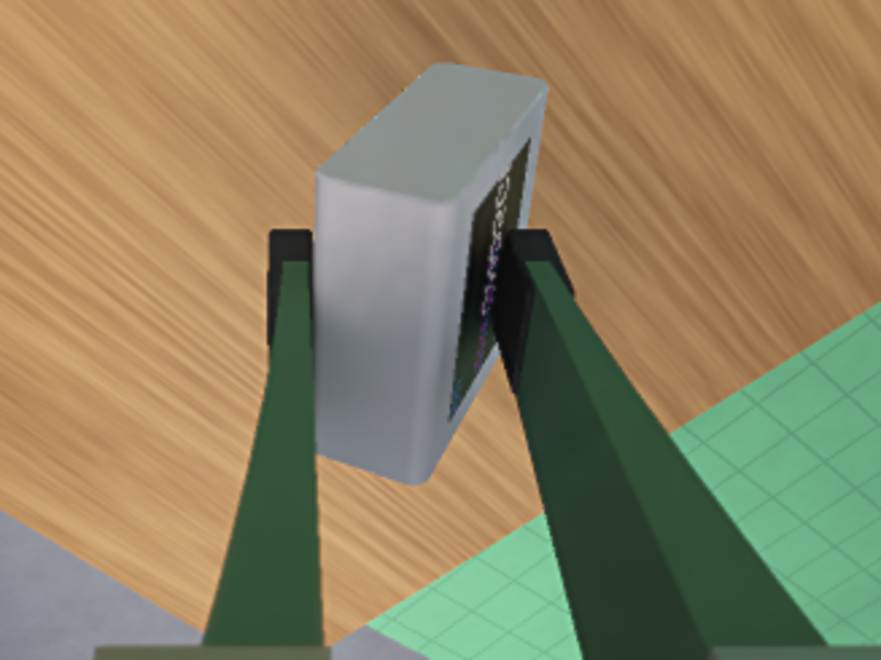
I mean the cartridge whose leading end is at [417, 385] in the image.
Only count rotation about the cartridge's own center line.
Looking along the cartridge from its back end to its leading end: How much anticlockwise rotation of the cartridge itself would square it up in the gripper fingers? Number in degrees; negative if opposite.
27.2

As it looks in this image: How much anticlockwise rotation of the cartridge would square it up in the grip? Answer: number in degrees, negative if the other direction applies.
27.2

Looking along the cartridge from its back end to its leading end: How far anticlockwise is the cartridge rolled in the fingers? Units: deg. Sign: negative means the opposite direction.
-27.2
